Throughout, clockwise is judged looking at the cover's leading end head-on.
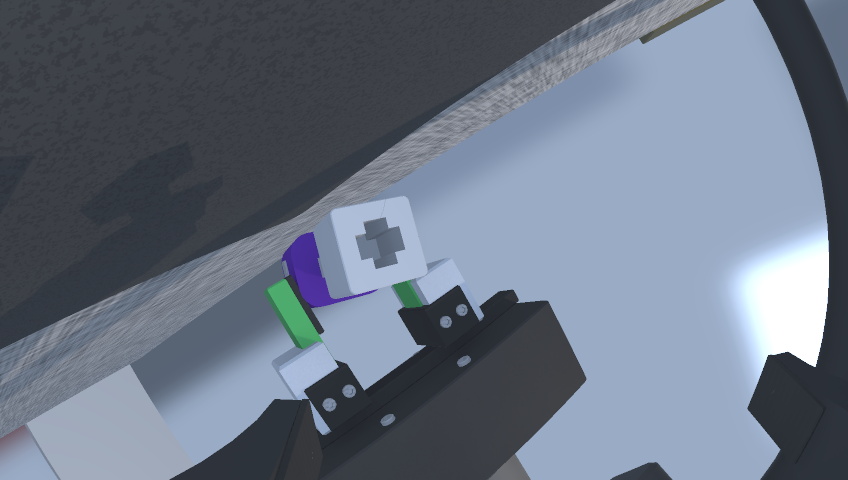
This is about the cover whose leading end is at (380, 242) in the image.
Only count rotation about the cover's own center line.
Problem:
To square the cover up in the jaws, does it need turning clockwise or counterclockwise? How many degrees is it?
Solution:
counterclockwise, 16°
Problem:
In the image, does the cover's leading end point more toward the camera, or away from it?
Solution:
toward
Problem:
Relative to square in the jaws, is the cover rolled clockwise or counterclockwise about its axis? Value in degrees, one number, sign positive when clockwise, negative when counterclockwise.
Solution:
16
